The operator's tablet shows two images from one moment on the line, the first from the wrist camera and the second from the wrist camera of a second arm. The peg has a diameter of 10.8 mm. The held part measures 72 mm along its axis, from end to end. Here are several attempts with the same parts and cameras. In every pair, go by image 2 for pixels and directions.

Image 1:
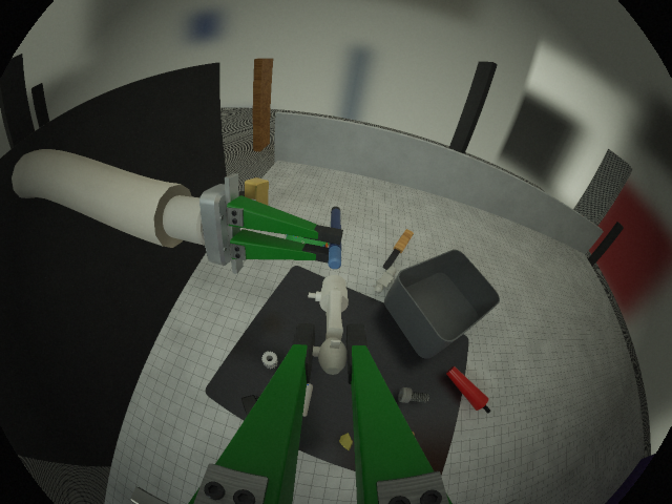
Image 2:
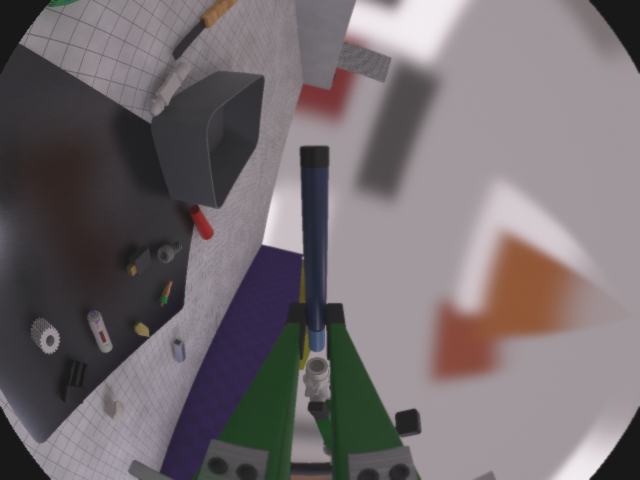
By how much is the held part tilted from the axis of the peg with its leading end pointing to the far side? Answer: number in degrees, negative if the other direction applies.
0
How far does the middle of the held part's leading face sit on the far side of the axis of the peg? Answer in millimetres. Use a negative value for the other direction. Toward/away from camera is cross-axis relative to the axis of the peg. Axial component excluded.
0.0
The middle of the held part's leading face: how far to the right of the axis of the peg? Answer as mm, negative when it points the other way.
0.0
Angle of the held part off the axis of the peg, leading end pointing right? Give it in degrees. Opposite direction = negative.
0
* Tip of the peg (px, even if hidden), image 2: (316,347)
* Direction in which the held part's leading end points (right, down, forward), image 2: [0.00, -0.90, -0.43]
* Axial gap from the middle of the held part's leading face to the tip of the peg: 24.3 mm

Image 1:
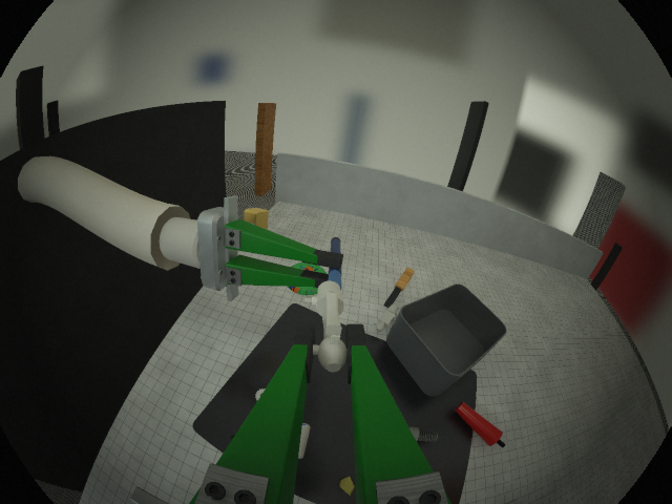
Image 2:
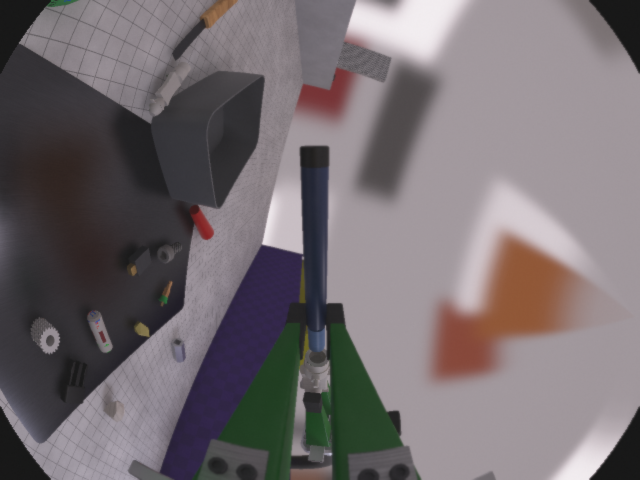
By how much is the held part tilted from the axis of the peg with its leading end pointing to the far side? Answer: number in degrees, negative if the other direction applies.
-4
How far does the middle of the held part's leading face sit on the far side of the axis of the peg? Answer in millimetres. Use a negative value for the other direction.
-4.1
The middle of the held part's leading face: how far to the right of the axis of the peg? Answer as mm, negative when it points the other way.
0.4
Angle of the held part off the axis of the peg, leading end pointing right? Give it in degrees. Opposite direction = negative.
4
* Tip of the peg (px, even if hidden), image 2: (316,347)
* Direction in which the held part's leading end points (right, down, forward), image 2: [0.07, -0.87, -0.49]
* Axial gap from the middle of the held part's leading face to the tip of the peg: 5.5 mm

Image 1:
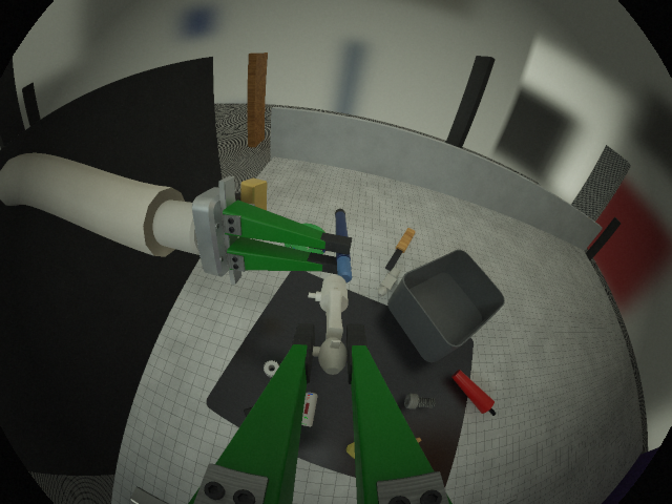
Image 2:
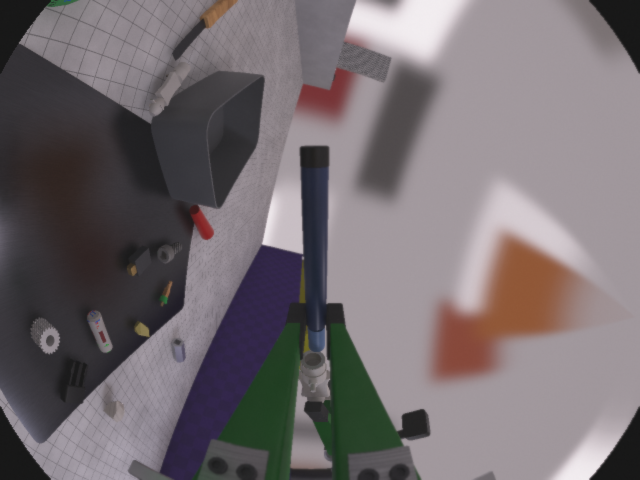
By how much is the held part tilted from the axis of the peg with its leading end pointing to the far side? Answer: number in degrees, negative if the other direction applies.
1
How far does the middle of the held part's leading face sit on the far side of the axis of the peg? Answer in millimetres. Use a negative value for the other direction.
-7.4
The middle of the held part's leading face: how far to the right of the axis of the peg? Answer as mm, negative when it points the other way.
-2.8
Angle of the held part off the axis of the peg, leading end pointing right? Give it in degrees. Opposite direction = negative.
-1
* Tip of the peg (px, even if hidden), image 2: (316,347)
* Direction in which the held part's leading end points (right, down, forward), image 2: [-0.02, -0.91, -0.41]
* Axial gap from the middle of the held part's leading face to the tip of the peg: 4.0 mm

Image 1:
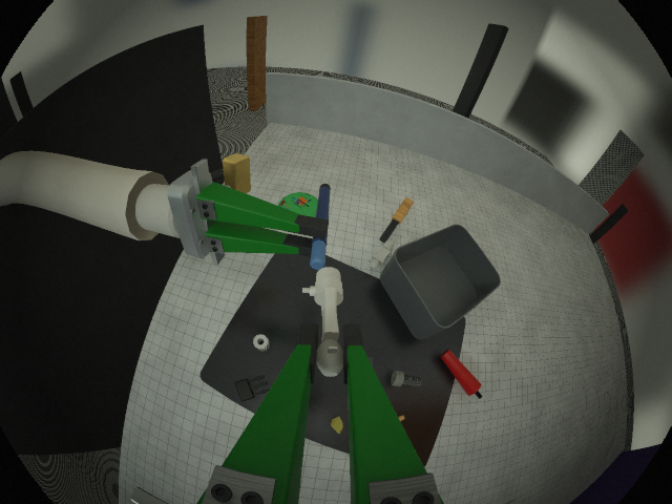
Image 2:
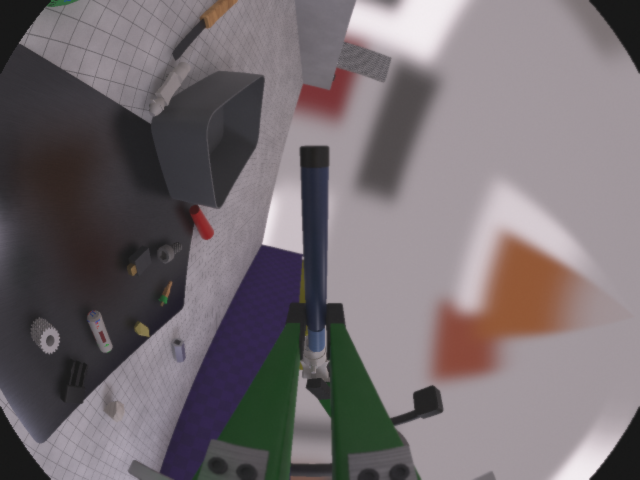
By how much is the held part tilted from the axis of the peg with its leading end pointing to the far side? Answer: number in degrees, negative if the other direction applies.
-2
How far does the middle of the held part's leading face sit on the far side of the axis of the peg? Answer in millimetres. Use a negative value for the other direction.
8.4
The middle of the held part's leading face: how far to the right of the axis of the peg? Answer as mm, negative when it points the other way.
-2.2
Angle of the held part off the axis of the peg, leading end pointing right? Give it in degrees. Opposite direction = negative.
-1
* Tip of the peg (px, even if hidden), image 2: (316,347)
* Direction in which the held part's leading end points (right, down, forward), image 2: [-0.01, -0.88, -0.47]
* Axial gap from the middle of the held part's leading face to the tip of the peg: 5.4 mm
